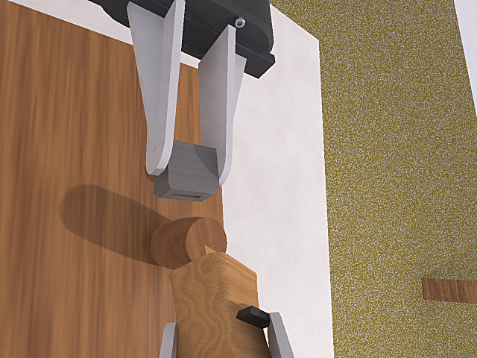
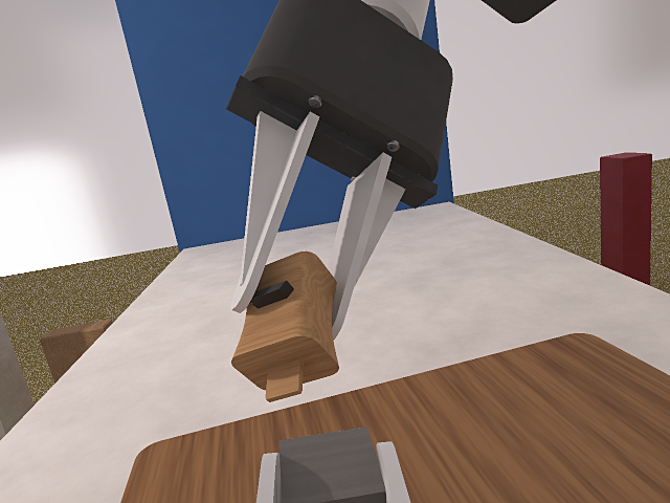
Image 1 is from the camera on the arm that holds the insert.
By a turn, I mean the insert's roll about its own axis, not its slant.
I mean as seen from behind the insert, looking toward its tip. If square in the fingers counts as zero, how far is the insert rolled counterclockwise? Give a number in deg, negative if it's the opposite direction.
32.5
